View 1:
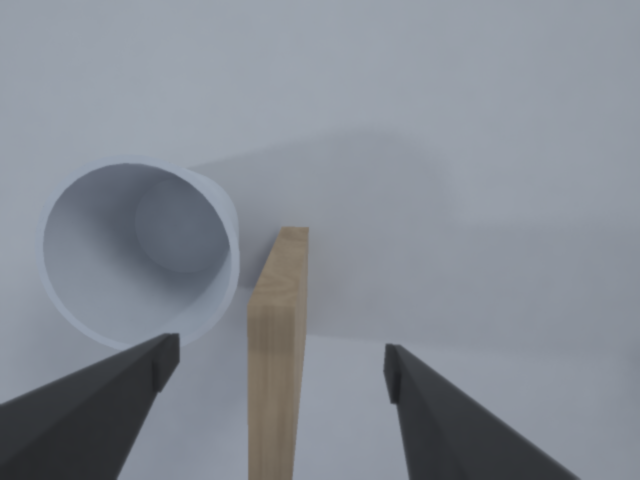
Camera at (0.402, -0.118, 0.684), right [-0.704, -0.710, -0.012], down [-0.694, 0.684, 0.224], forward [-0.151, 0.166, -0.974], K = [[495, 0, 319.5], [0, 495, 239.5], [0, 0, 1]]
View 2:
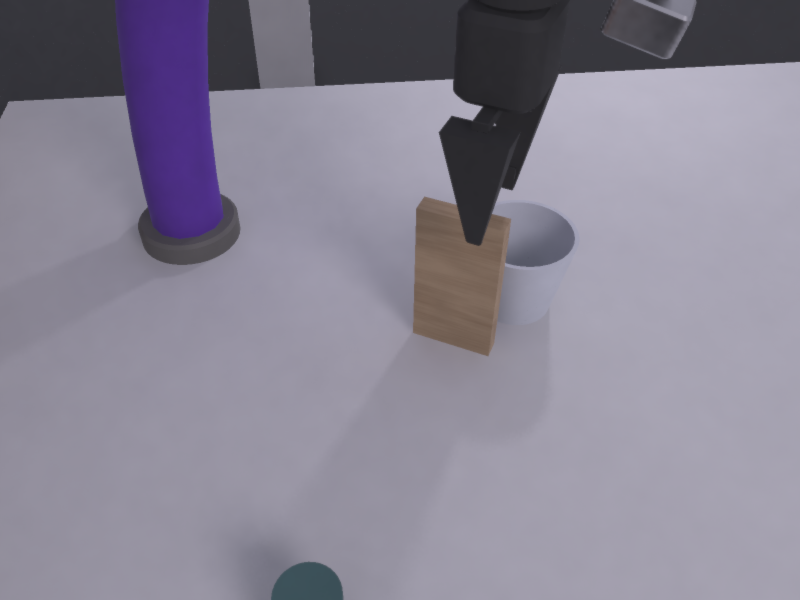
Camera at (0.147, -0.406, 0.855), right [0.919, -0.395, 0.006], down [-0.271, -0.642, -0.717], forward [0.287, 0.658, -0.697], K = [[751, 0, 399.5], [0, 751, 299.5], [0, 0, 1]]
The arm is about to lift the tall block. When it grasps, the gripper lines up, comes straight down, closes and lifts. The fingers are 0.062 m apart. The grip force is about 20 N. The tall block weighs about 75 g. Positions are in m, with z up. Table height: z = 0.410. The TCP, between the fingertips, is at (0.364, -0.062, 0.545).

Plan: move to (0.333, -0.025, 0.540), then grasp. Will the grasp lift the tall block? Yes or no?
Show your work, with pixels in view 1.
Open fingertips: (181, 470) and (365, 479)
Their height above the table: 0.130 m
Way in: clear.
Between the pads: nothing. They close 0.004 m short of it.
Answer: No

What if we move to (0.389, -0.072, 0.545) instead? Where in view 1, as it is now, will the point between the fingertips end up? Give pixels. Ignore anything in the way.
(245, 273)

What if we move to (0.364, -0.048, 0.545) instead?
(252, 380)

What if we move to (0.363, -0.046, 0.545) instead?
(249, 386)

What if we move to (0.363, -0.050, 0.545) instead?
(256, 379)

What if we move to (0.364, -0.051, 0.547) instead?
(257, 376)

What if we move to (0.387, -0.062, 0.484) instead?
(256, 251)

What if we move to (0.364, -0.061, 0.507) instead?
(289, 308)
